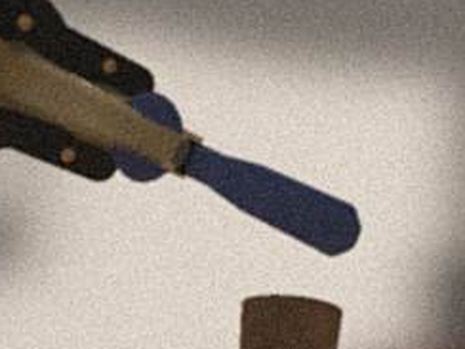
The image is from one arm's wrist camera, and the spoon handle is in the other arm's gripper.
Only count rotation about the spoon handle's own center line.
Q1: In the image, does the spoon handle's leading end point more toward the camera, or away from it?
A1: toward

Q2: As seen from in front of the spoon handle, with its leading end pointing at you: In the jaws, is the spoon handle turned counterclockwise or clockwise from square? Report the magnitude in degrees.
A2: counterclockwise, 5°
